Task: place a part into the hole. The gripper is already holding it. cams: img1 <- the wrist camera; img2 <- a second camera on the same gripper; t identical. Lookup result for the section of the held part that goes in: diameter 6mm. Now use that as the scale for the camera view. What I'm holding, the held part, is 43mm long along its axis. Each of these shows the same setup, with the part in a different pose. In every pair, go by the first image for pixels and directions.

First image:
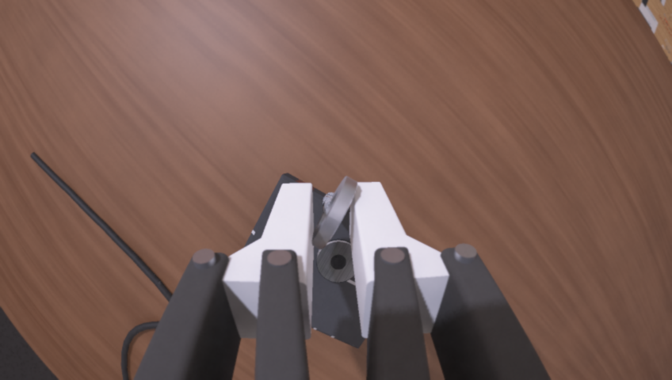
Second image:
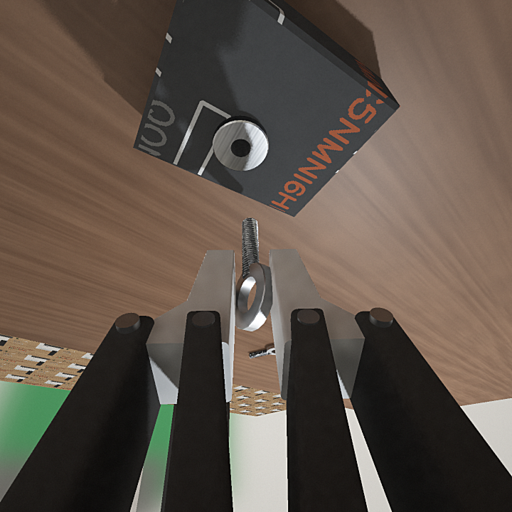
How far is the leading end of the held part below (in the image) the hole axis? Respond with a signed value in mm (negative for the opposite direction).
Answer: -26.5
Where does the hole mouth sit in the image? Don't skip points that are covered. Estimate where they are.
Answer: [338, 262]
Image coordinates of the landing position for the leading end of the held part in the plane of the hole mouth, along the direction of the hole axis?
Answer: [330, 198]

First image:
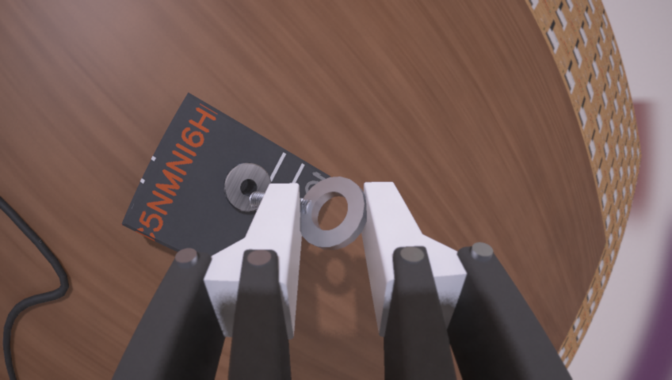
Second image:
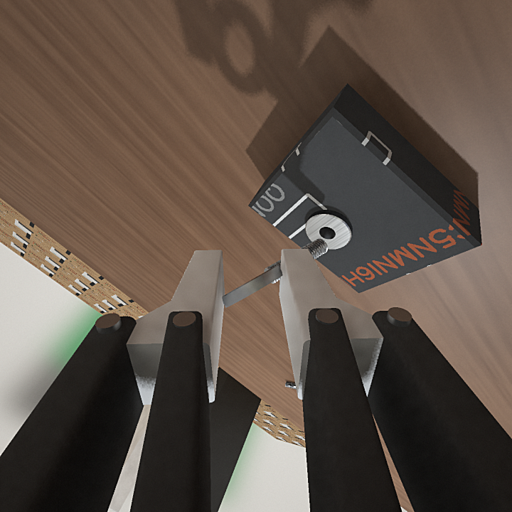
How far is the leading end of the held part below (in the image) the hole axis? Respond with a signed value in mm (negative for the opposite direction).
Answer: 3.3
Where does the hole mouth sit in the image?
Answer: [248, 187]
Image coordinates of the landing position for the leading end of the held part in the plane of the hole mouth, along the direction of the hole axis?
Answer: [248, 196]

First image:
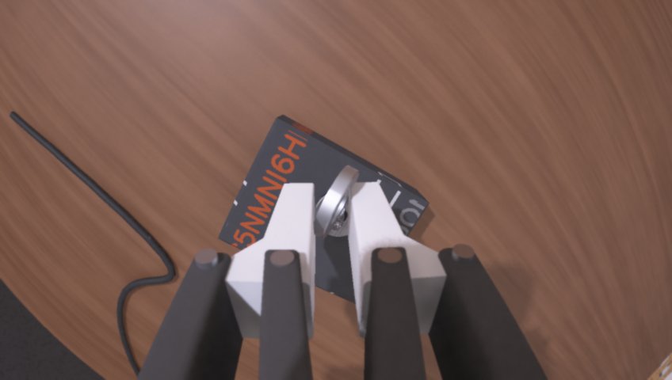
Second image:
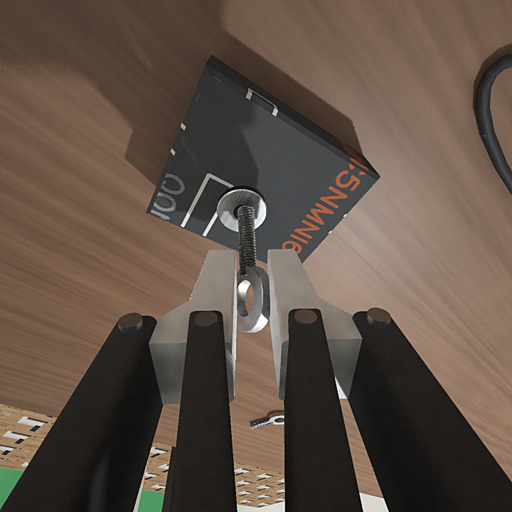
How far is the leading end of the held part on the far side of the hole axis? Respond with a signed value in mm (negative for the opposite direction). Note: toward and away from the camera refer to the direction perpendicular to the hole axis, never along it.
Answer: 2.2
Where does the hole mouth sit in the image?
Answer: [338, 215]
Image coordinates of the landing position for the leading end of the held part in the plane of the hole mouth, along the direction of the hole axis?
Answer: [335, 221]
